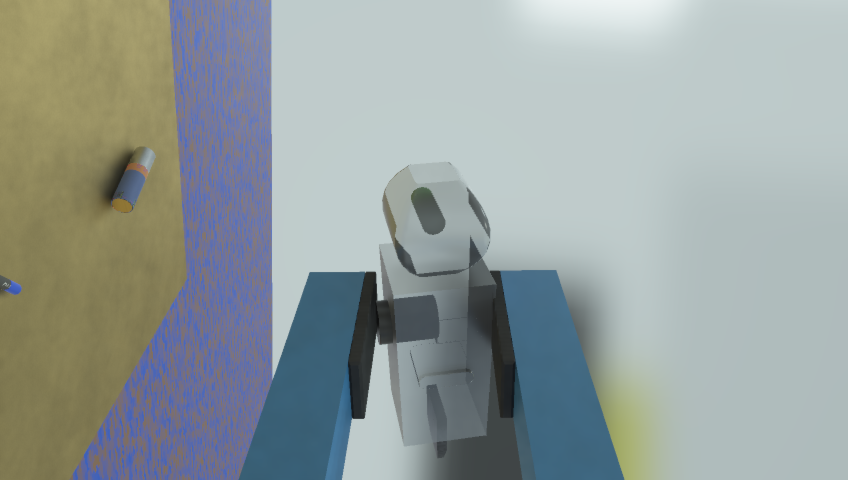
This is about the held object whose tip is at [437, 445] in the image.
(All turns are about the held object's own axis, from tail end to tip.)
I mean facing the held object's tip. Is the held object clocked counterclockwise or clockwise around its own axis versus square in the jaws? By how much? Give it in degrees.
clockwise, 11.0 degrees
